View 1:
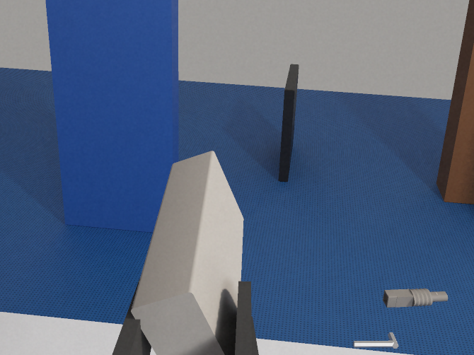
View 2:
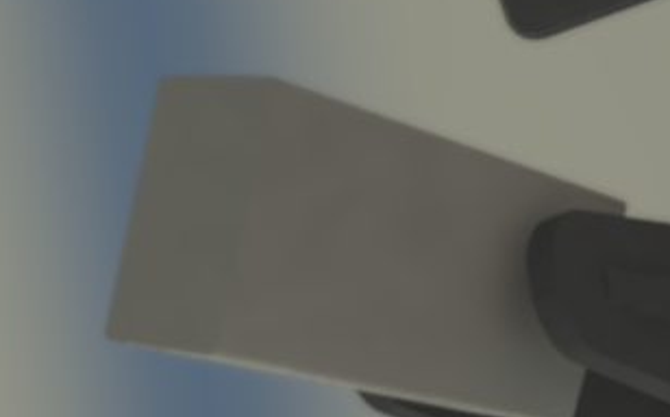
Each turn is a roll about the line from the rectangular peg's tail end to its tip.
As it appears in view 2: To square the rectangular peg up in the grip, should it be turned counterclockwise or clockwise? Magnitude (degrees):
counterclockwise, 22.7°
